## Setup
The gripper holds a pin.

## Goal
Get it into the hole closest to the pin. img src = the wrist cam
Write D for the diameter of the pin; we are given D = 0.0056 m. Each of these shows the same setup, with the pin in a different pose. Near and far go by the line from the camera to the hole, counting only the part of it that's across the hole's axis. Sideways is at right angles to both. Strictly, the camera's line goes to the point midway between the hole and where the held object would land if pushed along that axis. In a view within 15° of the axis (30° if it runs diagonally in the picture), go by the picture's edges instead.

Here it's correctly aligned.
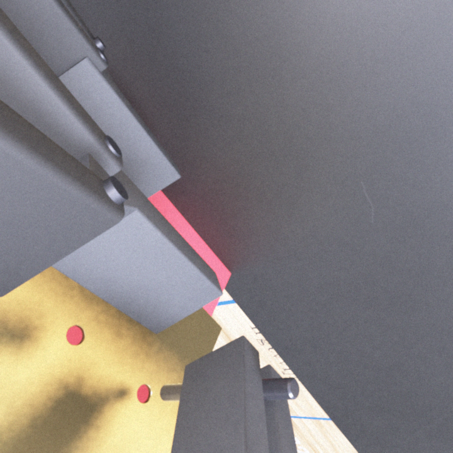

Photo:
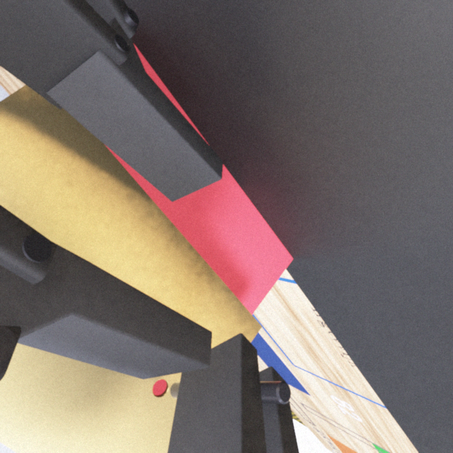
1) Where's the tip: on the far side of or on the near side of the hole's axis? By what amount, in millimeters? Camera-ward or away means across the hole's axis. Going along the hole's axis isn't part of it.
0 mm

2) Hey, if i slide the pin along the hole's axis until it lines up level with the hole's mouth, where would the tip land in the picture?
(165, 382)

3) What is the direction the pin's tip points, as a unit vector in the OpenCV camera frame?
[-0.63, 0.30, 0.72]

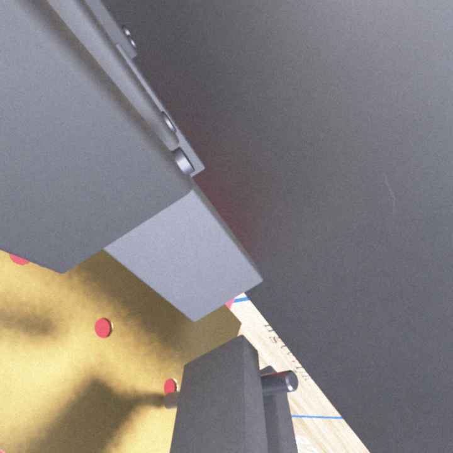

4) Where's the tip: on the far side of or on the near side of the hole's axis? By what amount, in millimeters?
Near side, 3 mm

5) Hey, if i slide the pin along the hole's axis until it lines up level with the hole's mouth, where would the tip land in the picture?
(164, 401)

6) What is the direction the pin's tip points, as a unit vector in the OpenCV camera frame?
[-0.71, 0.38, 0.59]
